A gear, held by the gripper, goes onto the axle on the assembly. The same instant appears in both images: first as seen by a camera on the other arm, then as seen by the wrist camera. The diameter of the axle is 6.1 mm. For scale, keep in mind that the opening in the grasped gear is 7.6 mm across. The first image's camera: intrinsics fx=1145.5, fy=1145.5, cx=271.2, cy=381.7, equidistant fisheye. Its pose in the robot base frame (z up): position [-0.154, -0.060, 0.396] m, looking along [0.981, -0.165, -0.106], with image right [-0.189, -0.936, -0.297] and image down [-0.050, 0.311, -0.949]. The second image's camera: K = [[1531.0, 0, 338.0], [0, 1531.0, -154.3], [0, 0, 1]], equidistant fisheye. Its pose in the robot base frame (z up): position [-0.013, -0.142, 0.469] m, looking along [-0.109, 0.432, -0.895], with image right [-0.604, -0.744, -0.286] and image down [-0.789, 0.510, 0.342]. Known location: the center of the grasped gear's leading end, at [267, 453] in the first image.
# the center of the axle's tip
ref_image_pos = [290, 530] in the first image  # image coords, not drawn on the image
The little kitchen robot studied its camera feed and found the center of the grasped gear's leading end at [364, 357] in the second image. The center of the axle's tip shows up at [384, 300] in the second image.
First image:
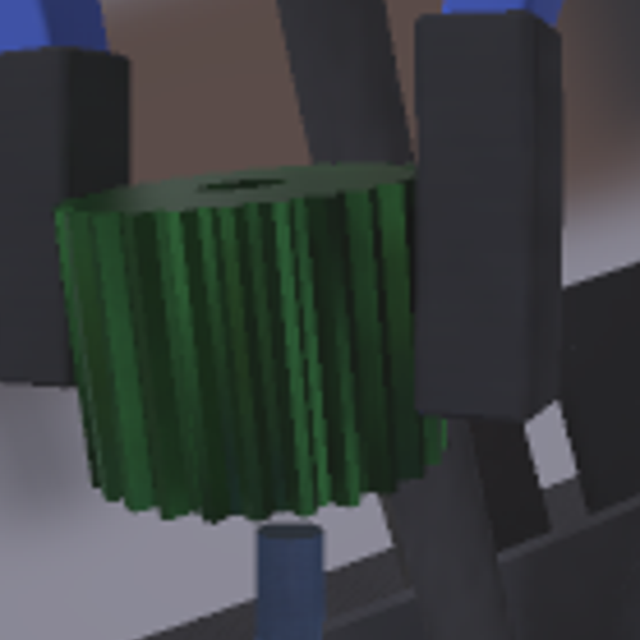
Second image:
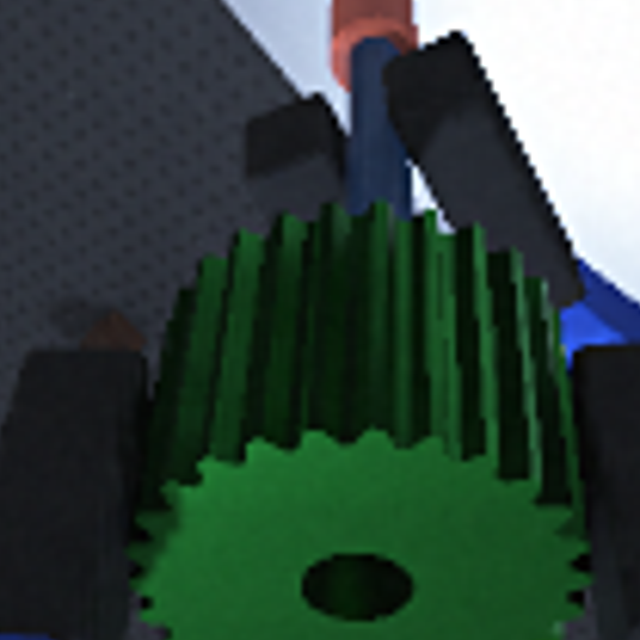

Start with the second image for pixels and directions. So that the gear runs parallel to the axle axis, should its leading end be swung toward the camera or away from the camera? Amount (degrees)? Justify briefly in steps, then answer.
If it were straight, the gear would be seen about 33° from end-on
It's seen about 43° from end-on
Its rear end leans 43 - 33 = 10° away from the camera, so its leading end points toward the camera
So: Away, 10°

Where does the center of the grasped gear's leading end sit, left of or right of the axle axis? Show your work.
Leading end at [364, 357], axle at [384, 300]
Gap along the axis ≈ 7.0 mm
Pushed straight on, it lands at [363, 311]
Its miss has a component of 21.3 px left
Scale that way ≈ 12.28 px/mm
Offset = 21.3 / 12.28 = 1.7 mm
So: Left

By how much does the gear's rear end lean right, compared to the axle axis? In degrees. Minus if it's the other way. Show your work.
Leading end at [364, 357]
20 mm back along its center line: [358, 551]
If it were straight, that would be at [366, 518]
The difference has a component of 9.8 px left
At about 14.95 px/mm, that's 9.8 / 14.95 = 0.7 mm
Its rear end leans asin(0.7 / 20) = 2° that way, so its leading end points right
So: -2

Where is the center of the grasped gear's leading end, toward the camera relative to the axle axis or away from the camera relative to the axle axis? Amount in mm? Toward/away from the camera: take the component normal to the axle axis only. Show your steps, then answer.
The second image: leading end at [364, 357], axle at [384, 300]
The first image: leading end at [267, 453], axle at [290, 530]
Let g be the gap along the axis, d the offset away from the second image's camera, and s the offset to the right in the second image
s ≈ -1.7 mm
In the second image it looks 4.4 mm out along the axis: 0.52 g + 0.85 d + 0.01 s = 4.4
In the first image it looks 6.7 mm out along the axis: 0.96 g - 0.24 d - 0.1 s = 6.7
Solving: g = 7.0 mm, d = 0.9 mm
So: Away, 0.9 mm
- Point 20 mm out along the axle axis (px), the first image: [291, 302]
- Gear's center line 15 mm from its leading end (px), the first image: [250, 283]
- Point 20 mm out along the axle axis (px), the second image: [390, 445]
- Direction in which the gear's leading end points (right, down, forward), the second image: [0.03, -0.40, 0.92]
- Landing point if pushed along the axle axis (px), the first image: [267, 530]

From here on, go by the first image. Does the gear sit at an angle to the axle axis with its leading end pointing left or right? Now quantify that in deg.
Right, 5°

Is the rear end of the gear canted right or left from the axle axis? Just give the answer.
Left
